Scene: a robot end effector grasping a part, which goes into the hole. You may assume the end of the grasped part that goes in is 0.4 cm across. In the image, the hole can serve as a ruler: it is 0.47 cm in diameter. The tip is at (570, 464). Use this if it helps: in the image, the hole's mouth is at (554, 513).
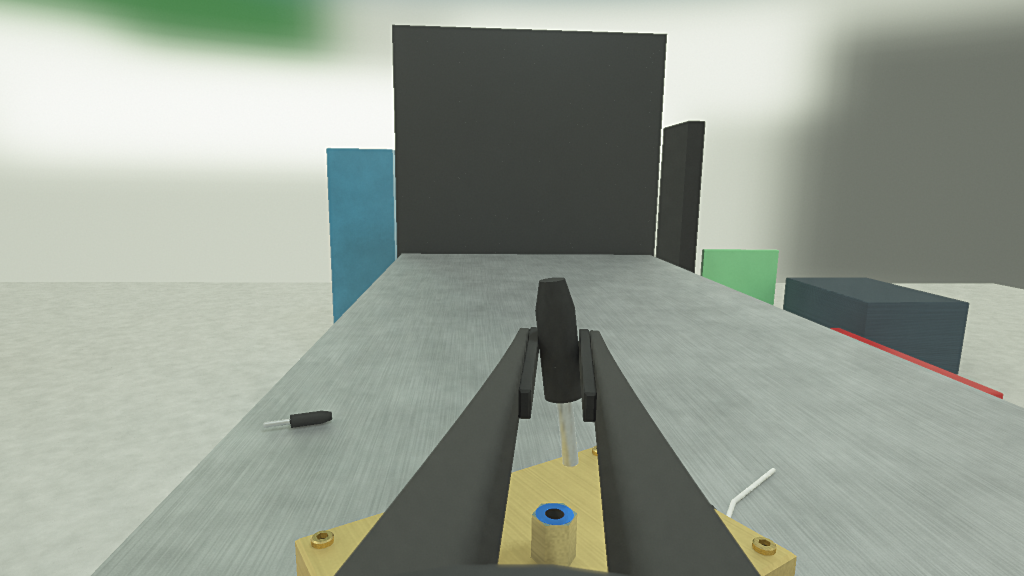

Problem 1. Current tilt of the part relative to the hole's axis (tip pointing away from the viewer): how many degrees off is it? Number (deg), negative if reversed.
0

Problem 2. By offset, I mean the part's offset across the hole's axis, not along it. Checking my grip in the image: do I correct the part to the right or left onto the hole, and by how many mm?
Left, 3.6 mm

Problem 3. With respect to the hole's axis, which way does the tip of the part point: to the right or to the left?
right

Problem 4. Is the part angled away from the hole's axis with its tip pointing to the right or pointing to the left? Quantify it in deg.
right, 7 degrees

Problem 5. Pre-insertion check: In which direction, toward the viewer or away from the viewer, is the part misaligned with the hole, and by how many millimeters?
Away from the viewer, 6.3 mm

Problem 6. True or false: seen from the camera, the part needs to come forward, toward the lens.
True

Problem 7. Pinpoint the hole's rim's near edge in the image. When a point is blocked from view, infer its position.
(554, 519)

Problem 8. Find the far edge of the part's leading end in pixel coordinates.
(570, 462)

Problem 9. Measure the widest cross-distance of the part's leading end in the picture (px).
11 px

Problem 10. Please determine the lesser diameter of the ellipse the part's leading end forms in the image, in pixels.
5 px

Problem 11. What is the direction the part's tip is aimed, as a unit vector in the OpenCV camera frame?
[0.11, 0.98, 0.16]

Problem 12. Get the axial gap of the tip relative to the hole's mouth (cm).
0.97 cm

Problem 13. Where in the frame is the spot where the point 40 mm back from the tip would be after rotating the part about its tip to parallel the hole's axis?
(576, 307)

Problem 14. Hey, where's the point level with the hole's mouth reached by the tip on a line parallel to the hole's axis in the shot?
(569, 500)
